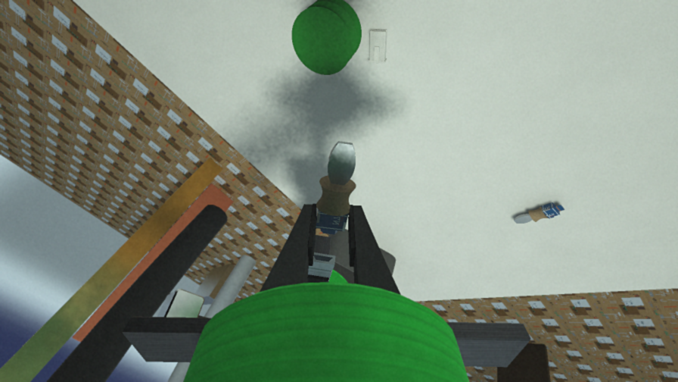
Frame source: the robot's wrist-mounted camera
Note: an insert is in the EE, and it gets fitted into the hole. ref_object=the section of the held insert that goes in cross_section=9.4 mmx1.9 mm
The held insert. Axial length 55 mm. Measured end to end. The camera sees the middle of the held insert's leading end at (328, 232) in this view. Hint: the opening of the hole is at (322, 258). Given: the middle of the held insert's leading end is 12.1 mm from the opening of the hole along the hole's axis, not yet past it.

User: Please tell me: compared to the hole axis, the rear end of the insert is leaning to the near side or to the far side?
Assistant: far side
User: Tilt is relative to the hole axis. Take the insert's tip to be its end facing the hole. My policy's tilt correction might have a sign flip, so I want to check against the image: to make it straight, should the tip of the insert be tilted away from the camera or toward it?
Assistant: The tip should be tilted away from the camera.
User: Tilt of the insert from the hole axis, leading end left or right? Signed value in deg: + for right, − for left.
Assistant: 3
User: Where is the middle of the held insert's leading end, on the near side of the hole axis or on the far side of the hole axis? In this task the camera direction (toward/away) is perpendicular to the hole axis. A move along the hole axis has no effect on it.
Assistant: far side
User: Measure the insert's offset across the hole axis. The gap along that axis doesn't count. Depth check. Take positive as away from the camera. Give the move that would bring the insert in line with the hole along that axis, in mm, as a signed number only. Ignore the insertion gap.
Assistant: -9.5
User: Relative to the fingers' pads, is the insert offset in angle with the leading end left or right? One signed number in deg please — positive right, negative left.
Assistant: -7
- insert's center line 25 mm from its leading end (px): (335, 197)
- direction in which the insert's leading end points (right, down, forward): [-0.15, 0.80, 0.58]
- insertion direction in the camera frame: [-0.17, 0.64, 0.75]
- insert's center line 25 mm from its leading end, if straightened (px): (336, 205)
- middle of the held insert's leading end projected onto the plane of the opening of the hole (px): (325, 243)
